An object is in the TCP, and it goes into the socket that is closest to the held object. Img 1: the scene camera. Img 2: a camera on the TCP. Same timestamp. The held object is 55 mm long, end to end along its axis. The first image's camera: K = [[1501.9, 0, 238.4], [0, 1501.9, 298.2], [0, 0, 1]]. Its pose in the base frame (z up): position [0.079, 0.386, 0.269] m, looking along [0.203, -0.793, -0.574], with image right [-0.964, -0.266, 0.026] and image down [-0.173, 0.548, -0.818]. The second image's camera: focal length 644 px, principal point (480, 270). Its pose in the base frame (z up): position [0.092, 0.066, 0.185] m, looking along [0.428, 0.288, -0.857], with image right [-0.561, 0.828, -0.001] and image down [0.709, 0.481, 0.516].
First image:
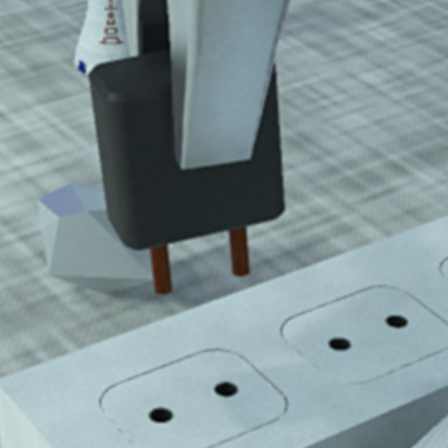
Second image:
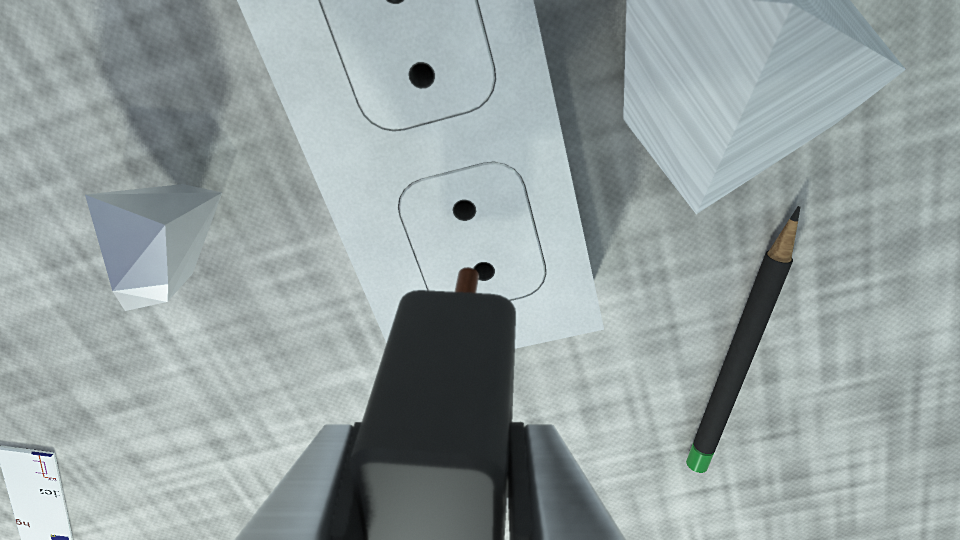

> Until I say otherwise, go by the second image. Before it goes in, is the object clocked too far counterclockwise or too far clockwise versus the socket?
clockwise
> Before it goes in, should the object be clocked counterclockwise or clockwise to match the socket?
counterclockwise
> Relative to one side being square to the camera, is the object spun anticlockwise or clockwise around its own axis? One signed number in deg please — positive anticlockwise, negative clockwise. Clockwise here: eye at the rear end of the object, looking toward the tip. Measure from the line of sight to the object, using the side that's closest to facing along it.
8
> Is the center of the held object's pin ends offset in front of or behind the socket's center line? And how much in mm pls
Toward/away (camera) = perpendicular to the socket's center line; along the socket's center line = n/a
in front, 2.1 mm
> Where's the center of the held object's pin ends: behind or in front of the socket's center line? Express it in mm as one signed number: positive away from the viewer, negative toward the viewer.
-2.1
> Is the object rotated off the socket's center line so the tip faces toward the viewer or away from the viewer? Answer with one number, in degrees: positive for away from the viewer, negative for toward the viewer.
-4
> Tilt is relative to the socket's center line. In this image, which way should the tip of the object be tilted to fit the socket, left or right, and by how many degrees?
Left, 5 degrees
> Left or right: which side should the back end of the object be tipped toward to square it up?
Right
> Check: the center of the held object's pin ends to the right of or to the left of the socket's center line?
left
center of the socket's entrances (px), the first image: (194, 402)
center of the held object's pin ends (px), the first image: (202, 282)
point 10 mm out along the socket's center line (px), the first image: (194, 370)
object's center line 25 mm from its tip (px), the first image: (193, 187)
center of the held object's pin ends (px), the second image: (469, 310)
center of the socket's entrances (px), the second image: (474, 241)
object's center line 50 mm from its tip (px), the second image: (434, 514)
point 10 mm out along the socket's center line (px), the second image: (474, 260)
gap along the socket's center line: 34.7 mm
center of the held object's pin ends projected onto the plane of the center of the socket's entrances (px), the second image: (471, 234)
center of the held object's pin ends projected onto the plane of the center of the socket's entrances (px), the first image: (201, 398)
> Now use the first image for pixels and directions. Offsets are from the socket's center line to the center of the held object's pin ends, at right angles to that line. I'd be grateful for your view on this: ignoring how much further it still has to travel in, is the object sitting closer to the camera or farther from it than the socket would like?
farther
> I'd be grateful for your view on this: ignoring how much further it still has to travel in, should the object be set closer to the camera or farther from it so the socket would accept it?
closer
